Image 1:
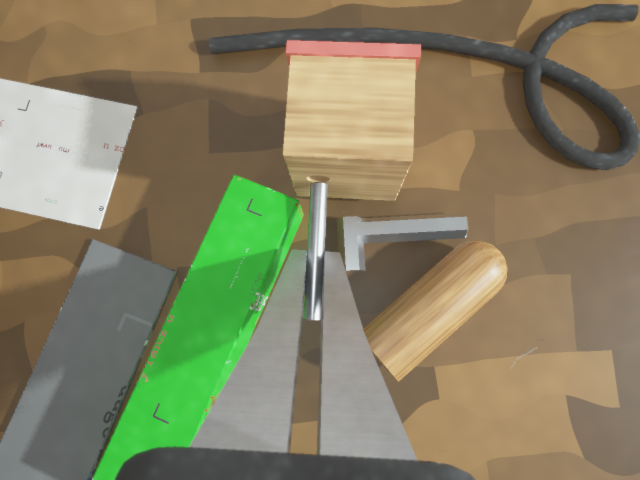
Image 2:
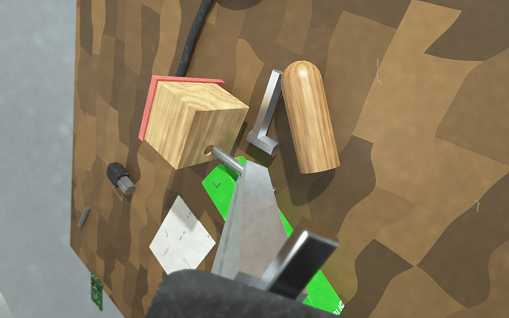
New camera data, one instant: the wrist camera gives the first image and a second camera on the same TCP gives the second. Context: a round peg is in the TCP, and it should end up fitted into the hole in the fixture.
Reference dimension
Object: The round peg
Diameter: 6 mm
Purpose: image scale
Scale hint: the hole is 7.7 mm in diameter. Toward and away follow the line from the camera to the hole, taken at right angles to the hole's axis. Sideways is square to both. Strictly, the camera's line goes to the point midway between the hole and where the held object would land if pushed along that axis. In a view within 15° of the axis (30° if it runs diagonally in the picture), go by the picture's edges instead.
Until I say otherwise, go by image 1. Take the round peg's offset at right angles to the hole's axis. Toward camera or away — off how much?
4.0 mm away from the camera.
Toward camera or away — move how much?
4.0 mm toward the camera.
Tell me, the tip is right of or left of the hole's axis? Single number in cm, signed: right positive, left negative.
0.03
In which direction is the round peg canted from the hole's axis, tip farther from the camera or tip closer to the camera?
Closer
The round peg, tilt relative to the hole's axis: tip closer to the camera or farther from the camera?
Closer
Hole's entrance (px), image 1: [318, 179]
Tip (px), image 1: [319, 183]
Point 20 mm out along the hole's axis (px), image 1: [314, 237]
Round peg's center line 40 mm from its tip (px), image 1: [313, 300]
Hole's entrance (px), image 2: [209, 150]
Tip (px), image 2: [214, 149]
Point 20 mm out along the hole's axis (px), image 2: [231, 169]
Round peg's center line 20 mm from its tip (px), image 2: [238, 167]
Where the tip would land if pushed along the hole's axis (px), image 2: [213, 149]
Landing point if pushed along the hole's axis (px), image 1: [319, 182]
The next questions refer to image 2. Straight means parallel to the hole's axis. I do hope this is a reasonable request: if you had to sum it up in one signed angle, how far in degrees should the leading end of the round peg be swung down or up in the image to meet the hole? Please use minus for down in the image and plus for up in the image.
+3°
